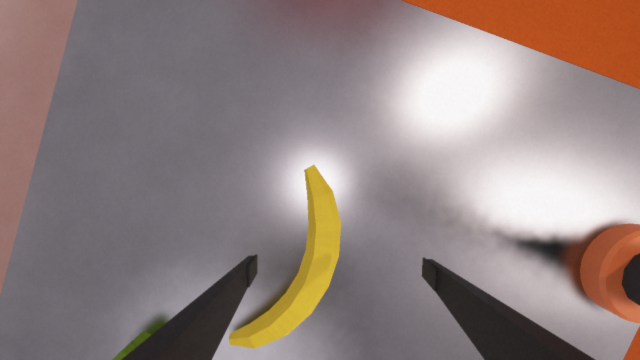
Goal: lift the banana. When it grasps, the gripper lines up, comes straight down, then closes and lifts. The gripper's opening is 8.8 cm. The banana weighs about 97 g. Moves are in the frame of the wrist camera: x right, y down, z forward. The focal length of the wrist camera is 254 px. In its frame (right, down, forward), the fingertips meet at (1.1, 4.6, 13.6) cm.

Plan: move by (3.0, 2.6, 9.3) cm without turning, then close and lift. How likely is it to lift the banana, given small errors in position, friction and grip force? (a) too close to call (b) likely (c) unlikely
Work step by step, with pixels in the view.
Open fingertips: (316, 258) and (414, 260)
Their height above the table: 2.1 cm
Way in: a finger hits the banana at (315, 266).
Answer: c
